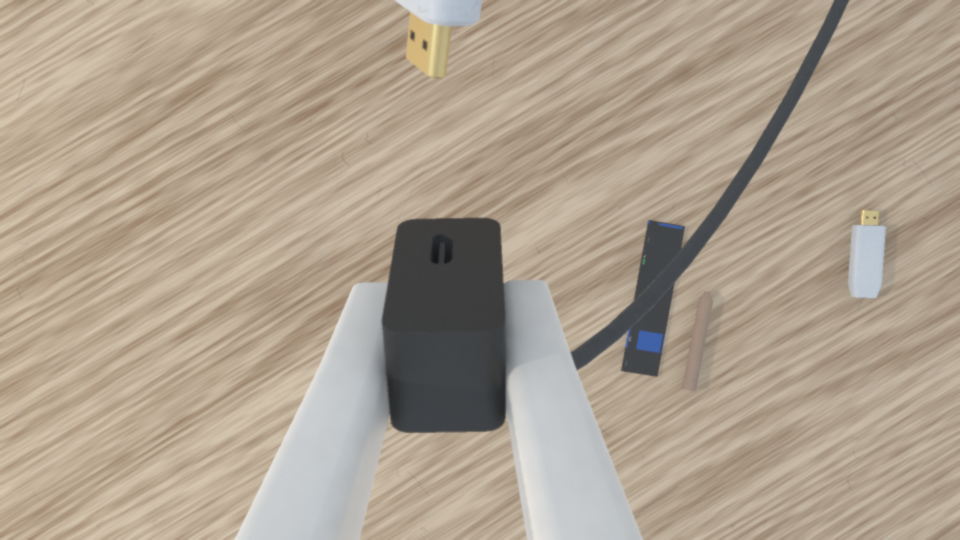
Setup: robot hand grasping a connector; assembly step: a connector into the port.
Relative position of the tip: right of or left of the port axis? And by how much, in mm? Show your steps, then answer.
Tip at (425, 67), port at (441, 248)
Gap along the axis ≈ 28.5 mm
Pushed straight in, it lands at (435, 272)
Its miss has a component of 7.1 px left
Scale that way ≈ 7.17 px/mm
Offset = 7.1 / 7.17 = 1.0 mm
=> 1.0 mm left
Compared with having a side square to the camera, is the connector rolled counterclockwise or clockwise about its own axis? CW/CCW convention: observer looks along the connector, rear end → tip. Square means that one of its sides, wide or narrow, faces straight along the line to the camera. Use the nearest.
Counterclockwise
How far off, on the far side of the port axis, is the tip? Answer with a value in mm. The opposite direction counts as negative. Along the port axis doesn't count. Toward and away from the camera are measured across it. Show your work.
Tip at (425, 67), port at (441, 248)
Gap along the axis ≈ 28.5 mm
Pushed straight in, it lands at (435, 272)
Its miss has a component of 23.9 px toward the camera
Scale that way ≈ 3.54 px/mm
Offset = 23.9 / 3.54 = 6.8 mm
=> -6.8
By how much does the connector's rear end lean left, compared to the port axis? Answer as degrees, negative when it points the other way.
-9
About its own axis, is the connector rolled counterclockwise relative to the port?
Yes
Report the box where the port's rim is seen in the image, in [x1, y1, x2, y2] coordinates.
[429, 234, 453, 264]
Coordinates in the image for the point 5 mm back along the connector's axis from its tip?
(429, 26)
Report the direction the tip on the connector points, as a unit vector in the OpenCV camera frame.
[-0.13, 0.86, 0.50]
